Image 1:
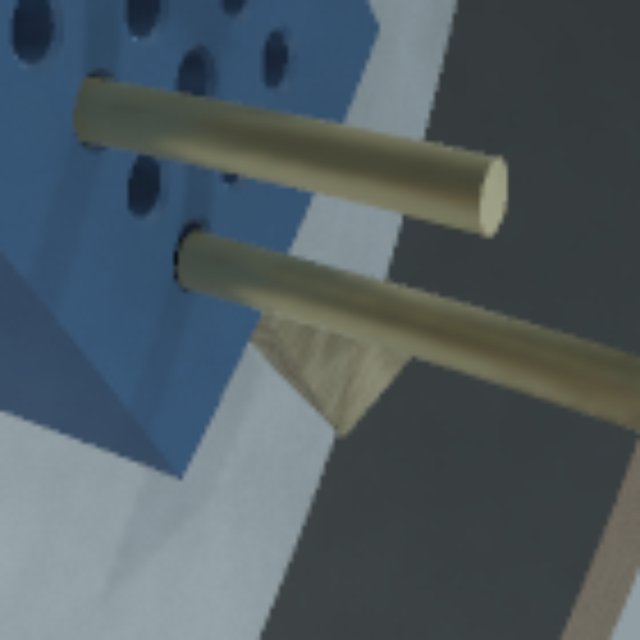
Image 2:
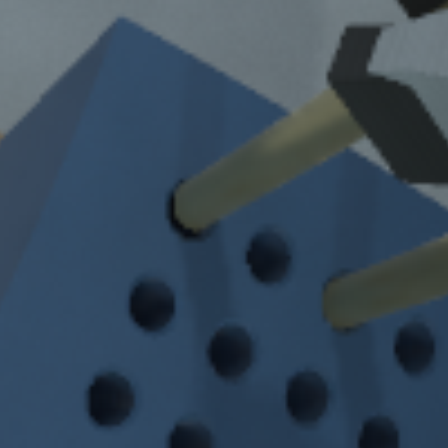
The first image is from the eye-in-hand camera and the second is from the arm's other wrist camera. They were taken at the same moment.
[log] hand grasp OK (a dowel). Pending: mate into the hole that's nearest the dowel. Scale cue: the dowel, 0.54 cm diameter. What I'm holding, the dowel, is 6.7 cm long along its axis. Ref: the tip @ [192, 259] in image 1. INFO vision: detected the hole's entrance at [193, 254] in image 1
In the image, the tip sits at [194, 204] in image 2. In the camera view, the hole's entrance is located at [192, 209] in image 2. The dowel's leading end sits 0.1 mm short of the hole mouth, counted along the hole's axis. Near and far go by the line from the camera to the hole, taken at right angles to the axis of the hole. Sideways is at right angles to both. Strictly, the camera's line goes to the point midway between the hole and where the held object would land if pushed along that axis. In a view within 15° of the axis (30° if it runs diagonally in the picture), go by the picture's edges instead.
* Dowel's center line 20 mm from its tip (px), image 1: [378, 312]
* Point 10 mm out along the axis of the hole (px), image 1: [283, 278]
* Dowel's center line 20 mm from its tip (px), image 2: [264, 163]
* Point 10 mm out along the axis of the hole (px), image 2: [225, 190]
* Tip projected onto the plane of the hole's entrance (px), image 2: [194, 205]
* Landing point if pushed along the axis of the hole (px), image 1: [191, 259]
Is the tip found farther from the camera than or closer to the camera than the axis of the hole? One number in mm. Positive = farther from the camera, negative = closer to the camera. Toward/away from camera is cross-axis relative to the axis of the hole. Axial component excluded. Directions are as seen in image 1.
-0.3
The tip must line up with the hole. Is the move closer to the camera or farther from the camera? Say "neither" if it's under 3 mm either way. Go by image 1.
neither
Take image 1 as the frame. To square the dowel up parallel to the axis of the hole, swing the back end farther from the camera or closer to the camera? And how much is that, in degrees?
0.0 degrees
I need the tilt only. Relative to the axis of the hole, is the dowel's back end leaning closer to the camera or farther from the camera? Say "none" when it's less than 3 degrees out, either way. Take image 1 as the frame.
none
